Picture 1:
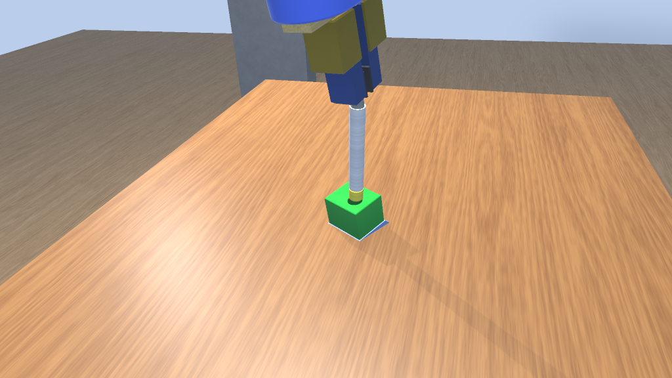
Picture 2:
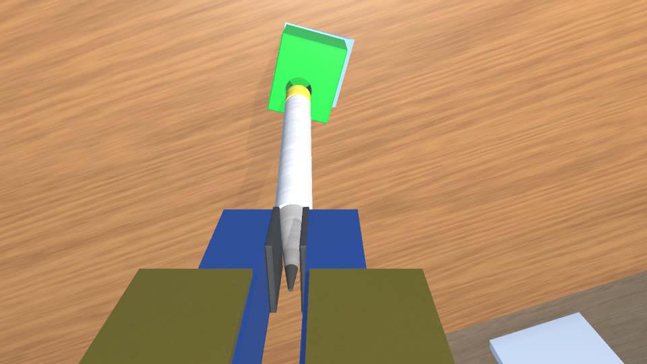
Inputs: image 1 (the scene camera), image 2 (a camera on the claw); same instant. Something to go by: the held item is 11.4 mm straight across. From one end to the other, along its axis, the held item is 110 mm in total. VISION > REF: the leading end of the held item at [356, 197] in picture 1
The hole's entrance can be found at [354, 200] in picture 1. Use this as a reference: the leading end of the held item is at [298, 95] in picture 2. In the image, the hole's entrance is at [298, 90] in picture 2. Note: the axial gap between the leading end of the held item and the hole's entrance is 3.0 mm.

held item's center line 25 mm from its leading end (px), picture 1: [356, 173]
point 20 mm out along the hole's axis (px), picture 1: [351, 180]
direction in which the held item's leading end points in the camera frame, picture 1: [0.01, 0.77, 0.63]
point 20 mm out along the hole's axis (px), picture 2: [296, 104]
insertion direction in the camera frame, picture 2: [-0.01, -0.49, 0.87]
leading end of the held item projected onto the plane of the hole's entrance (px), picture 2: [298, 93]
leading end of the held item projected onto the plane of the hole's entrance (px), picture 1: [356, 200]
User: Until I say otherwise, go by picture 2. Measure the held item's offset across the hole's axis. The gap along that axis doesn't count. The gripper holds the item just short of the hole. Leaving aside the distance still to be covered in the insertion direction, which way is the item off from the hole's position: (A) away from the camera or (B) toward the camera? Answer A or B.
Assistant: A
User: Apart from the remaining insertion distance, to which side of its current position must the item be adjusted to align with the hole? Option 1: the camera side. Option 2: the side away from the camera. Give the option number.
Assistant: 1
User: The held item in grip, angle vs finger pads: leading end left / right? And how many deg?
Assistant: 2° left
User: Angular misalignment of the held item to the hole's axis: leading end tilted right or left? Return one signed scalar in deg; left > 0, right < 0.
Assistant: 3
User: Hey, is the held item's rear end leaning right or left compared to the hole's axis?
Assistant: right
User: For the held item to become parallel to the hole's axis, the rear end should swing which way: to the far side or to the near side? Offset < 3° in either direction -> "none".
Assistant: near side
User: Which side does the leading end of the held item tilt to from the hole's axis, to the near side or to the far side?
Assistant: near side
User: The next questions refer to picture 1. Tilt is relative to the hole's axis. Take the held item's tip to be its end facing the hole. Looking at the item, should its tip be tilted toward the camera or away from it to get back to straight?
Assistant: toward
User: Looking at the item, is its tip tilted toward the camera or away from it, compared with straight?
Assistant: away
